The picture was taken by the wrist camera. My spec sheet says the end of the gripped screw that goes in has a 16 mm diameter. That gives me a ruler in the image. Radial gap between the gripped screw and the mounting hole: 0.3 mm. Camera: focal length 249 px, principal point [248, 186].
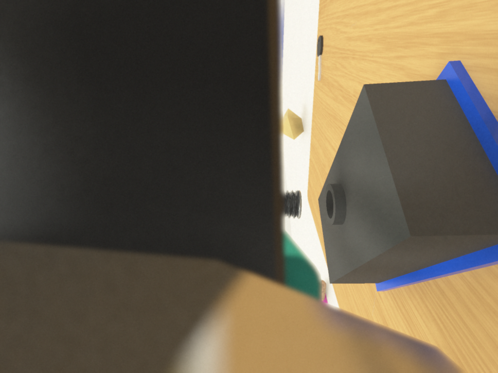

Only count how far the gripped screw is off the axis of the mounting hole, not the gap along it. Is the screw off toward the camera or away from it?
toward

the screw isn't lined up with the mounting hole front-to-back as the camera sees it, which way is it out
forward, toward the camera

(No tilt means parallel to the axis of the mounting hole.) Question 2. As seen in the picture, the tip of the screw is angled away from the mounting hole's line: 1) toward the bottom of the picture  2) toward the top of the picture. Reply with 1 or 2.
1

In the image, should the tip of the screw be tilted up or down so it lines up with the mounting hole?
up

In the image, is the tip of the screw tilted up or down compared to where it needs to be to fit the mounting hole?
down
